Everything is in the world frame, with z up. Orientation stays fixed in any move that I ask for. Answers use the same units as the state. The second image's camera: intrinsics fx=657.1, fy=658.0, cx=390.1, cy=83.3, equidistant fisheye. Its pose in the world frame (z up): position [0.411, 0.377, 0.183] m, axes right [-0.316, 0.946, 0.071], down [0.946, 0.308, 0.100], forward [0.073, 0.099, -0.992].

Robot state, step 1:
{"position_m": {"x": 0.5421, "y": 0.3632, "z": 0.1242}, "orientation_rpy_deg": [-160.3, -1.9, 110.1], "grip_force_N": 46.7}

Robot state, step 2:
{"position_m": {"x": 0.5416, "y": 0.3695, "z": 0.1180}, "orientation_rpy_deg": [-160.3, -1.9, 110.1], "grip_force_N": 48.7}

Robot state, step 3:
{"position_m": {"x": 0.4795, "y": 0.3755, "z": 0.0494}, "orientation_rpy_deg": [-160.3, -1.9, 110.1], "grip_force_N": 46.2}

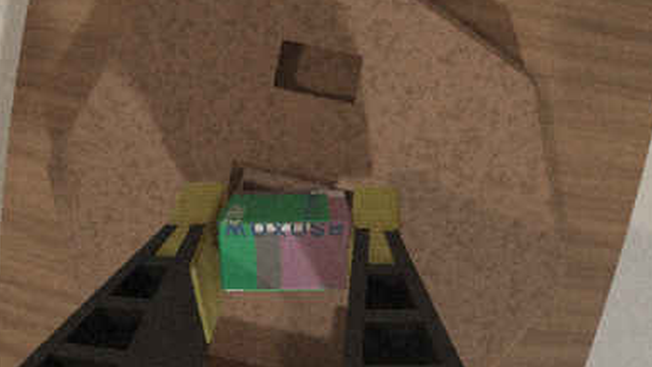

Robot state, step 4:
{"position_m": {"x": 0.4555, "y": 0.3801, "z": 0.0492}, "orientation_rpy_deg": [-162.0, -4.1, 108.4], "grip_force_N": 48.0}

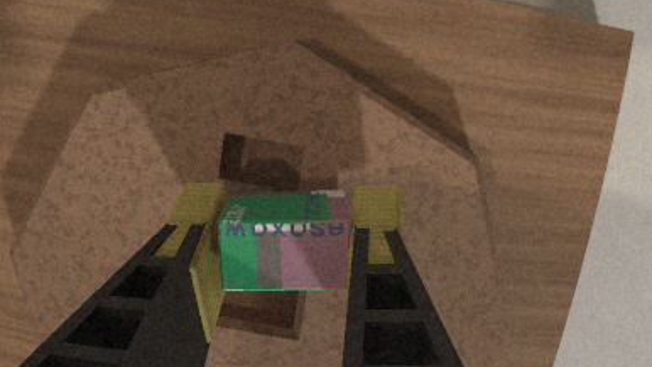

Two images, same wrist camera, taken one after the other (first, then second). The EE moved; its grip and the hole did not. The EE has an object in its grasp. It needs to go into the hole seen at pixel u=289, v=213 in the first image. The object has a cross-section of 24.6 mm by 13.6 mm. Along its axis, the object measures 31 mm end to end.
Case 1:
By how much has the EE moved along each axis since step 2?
{"x": -0.0861, "y": 0.0106, "z": -0.0688}
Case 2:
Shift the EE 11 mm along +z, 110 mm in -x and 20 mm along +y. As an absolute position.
{"x": 0.3455, "y": 0.4001, "z": 0.0602}
